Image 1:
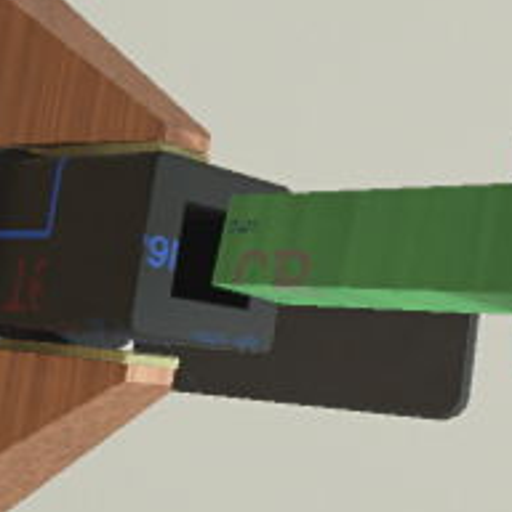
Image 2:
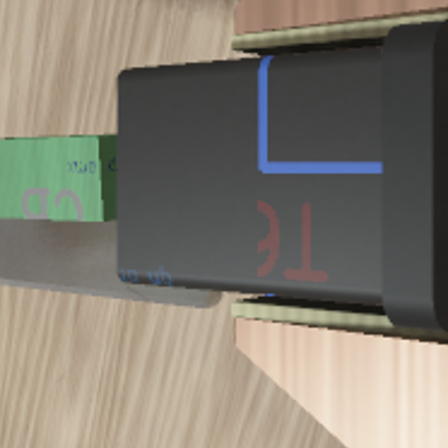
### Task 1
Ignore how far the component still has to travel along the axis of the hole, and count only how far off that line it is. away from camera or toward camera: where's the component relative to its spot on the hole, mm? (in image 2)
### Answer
away from camera, 4.4 mm
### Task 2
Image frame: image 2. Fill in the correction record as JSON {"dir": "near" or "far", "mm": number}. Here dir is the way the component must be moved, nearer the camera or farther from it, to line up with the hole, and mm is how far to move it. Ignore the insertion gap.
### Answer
{"dir": "near", "mm": 4.4}
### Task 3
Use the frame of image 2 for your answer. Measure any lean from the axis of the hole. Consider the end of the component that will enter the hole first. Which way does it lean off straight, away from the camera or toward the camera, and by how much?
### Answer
Toward the camera, 2.3°
